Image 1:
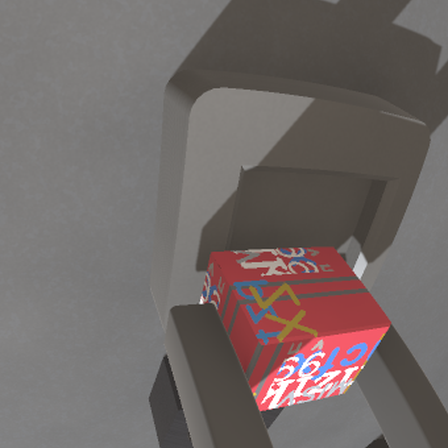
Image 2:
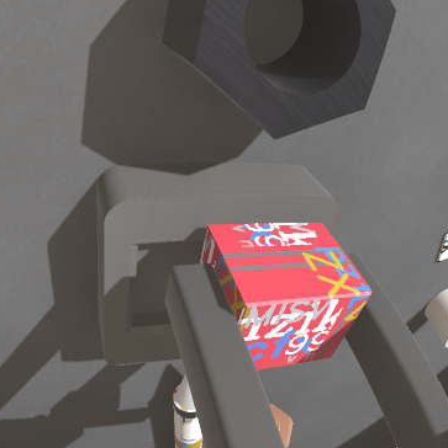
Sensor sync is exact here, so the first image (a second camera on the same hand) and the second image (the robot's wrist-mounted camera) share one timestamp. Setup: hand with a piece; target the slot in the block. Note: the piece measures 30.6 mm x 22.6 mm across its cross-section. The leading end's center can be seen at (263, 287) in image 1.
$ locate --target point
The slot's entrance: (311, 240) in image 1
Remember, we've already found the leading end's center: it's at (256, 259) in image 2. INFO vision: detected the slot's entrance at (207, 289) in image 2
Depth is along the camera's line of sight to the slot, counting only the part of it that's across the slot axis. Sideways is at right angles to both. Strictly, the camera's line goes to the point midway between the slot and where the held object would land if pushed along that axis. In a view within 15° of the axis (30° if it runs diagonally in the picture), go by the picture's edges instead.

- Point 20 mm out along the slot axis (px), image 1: (358, 301)
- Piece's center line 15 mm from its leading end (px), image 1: (291, 337)
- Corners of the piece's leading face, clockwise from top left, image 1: (211, 252), (329, 247), (300, 315), (194, 327)
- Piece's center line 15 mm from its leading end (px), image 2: (280, 303)
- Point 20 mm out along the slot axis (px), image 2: (231, 351)
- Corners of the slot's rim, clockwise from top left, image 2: (139, 250), (287, 241), (256, 319), (132, 332)
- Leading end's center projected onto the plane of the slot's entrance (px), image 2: (253, 254)
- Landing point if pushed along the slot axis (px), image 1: (259, 282)
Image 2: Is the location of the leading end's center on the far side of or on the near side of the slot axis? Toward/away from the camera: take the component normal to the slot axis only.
Near side
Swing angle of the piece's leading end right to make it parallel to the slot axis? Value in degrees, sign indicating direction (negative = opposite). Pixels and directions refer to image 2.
-1
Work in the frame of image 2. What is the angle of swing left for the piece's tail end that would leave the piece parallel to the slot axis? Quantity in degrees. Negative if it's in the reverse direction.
-1
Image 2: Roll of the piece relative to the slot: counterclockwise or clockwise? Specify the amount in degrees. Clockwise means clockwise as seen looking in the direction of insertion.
0 degrees
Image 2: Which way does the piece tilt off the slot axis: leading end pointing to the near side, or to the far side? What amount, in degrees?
1 degree to the far side
